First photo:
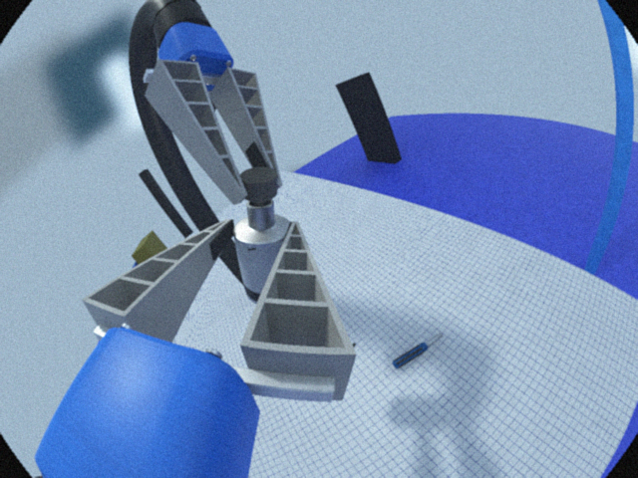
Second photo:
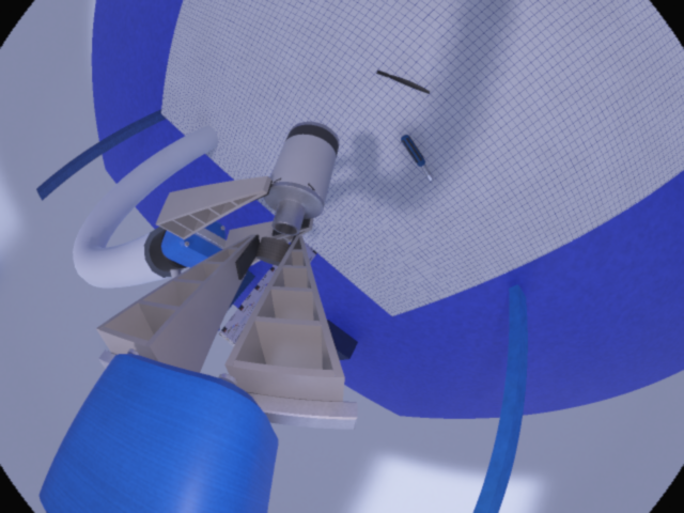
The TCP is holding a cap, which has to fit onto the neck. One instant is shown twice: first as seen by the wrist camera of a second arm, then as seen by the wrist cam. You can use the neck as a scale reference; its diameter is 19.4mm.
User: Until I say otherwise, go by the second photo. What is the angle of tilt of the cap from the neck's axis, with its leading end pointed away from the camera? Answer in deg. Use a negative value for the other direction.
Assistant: -8
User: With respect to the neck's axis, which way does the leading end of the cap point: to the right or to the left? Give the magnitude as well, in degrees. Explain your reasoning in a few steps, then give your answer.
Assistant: Leading end at (278, 243)
10 mm back along its center line: (273, 257)
If it were straight, that would be at (274, 257)
The difference has a component of 0.7 px to the left
At about 1.5 px/mm, that's 0.7 / 1.5 = 0.5 mm
Its back end leans asin(0.5 / 10) = 3° that way, so its leading end points to the right
Answer: 3° right
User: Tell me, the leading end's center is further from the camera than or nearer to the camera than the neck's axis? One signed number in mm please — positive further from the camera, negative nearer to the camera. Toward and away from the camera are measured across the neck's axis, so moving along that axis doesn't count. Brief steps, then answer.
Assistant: The second photo: leading end at (278, 243), neck at (285, 229)
The first photo: leading end at (259, 192), neck at (260, 202)
Let g be the gap along the axis, d the offset away from the second photo's camera, and s the offset to the right in the second photo
s ≈ -2.1 mm
In the second photo it looks 10.4 mm out along the axis: 0.92 g + 0.39 d = 10.4
In the first photo it looks 6.1 mm out along the axis: 0.91 g - 0.38 d + 0.17 s = 6.1
Solving: g = 9.2 mm, d = 5.0 mm
Answer: +5.0
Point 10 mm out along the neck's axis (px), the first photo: (259, 188)
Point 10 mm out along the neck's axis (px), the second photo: (281, 242)
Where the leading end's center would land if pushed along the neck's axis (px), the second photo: (281, 231)
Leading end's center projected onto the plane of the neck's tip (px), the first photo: (260, 205)
